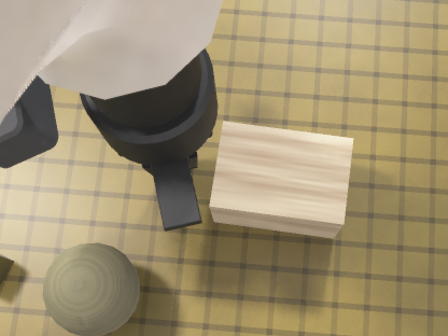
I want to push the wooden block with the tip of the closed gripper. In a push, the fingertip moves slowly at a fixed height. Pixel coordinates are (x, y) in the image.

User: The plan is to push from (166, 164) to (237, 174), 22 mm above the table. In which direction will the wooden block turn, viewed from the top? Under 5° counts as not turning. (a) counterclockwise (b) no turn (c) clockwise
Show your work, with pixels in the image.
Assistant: In the image, it goes mostly right.
The center of mass is at (280, 182).
The push's line passes through the center of mass.
Pushing right, through the center of mass, slides it with almost no turn.
Answer: b
